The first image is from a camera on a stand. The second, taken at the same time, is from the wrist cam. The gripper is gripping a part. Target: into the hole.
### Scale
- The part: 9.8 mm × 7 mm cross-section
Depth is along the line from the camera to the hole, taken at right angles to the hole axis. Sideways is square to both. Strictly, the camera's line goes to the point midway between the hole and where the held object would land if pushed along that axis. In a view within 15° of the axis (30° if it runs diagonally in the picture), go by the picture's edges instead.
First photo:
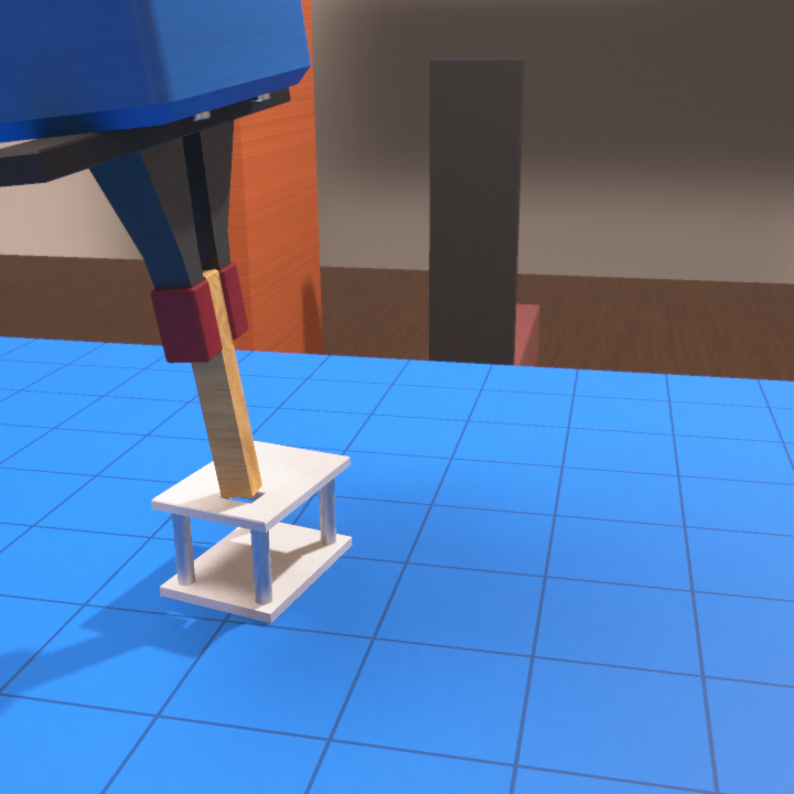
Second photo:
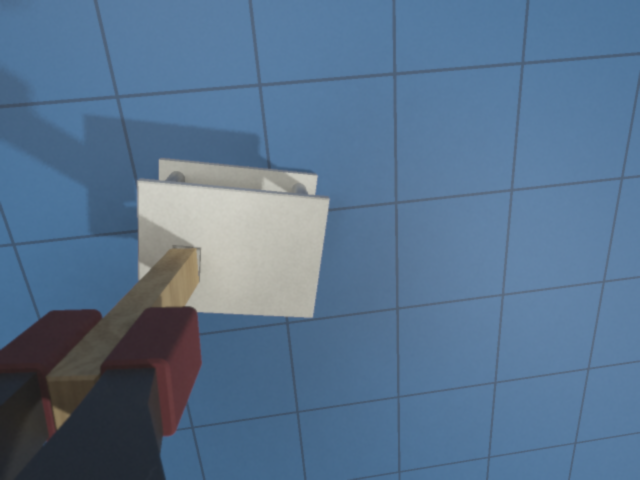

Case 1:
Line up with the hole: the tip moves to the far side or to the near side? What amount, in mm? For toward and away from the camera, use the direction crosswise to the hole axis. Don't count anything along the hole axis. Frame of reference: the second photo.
0.0 mm

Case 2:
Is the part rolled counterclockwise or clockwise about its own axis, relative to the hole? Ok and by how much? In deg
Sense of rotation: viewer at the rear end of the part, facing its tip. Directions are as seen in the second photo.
7.7° counterclockwise

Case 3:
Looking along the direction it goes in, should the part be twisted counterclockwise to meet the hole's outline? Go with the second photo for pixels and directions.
No.

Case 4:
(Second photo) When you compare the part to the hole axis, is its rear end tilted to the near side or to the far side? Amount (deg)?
3.9° to the near side

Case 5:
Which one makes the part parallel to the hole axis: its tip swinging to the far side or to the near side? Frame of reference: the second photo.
near side

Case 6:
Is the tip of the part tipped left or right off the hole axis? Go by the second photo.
right
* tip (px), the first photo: [242, 492]
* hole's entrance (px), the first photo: [242, 495]
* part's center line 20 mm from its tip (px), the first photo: [228, 427]
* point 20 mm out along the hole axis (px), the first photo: [238, 428]
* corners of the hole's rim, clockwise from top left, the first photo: [220, 497], [234, 487], [264, 493], [250, 503]
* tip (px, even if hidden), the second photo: [185, 265]
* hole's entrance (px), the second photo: [185, 264]
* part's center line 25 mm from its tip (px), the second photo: [158, 300]
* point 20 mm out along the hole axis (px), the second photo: [173, 298]
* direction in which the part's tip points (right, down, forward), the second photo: [-0.05, -0.26, 0.96]
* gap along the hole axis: 0.9 mm
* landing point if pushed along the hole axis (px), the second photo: [185, 263]
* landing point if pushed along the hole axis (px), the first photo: [242, 495]

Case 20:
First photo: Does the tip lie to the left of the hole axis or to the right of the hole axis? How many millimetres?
0.0 mm
